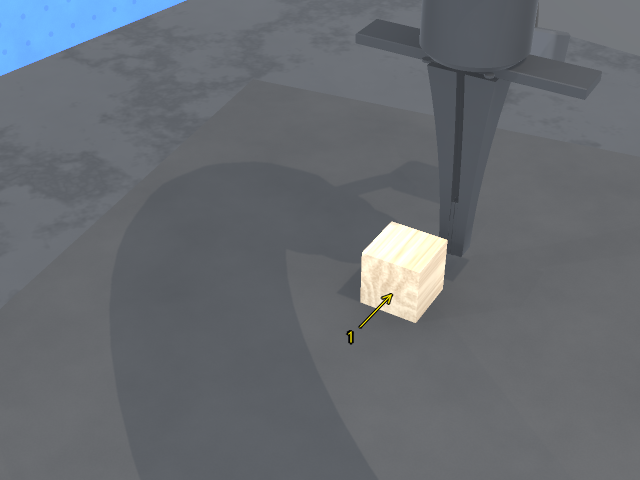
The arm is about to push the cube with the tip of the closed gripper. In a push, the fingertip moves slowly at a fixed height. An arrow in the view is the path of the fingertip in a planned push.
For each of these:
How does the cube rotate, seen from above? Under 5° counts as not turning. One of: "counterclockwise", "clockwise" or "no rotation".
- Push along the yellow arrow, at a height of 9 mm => no rotation
